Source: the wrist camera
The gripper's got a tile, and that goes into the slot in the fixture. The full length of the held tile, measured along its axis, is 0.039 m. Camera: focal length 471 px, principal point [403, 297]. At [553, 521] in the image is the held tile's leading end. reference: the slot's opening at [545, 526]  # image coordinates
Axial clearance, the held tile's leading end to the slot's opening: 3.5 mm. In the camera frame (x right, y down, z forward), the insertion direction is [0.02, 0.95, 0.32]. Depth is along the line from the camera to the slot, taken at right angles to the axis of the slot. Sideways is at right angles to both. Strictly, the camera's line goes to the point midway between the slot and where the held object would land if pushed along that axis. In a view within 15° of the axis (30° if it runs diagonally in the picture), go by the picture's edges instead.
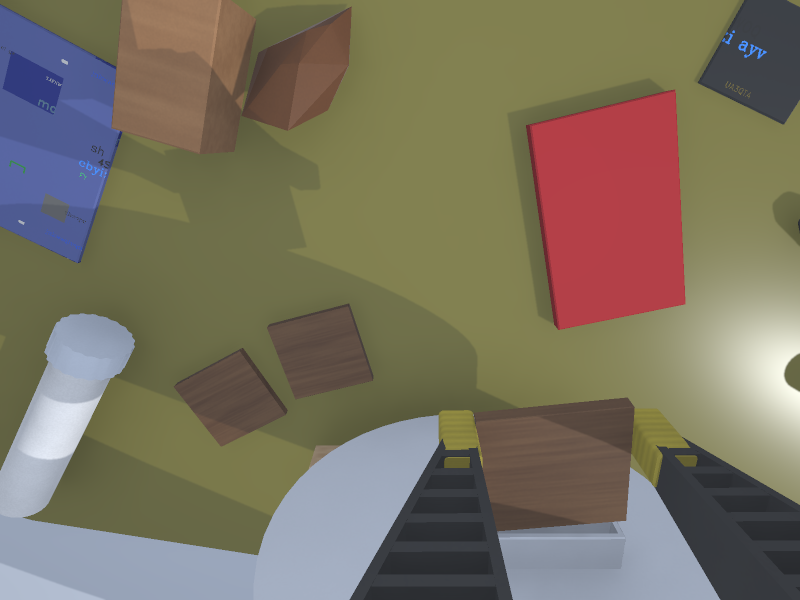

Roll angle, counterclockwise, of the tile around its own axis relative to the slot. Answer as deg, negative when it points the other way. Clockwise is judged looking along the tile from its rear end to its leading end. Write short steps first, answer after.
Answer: Across its leading end, its midline runs from [484, 526] to [623, 515]
Matched to the slot, that would run from [484, 526] to [623, 515]
So it's rolled about 0°
So: 0

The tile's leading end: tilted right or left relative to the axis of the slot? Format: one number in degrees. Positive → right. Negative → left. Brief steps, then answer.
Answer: Leading end at [553, 521]
30 mm back along its center line: [552, 438]
If it were straight, that would be at [561, 431]
The difference has a component of 8.8 px left
At about 4.01 px/mm, that's 8.8 / 4.01 = 2.2 mm
Its rear end leans asin(2.2 / 30) = 4° that way, so its leading end points right
So: 4

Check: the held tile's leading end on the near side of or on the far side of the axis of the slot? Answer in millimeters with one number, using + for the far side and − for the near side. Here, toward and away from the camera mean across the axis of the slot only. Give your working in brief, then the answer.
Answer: Leading end at [553, 521], slot at [545, 526]
Gap along the axis ≈ 3.5 mm
Pushed straight in, it lands at [552, 530]
Its miss has a component of 2.2 px to the near side
Scale that way ≈ 2.56 px/mm
Offset = 2.2 / 2.56 = 0.9 mm
So: -0.9

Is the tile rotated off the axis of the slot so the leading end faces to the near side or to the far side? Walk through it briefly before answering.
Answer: If it were straight, the tile would be seen about 48° from end-on
It's seen about 41° from end-on
Its rear end leans 48 - 41 = 7° to the near side, so its leading end points to the far side
So: Far side
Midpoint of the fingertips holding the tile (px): [546, 424]
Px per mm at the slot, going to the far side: 2.5
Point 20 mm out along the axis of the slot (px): [550, 470]
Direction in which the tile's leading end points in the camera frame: [0.13, 0.91, 0.39]
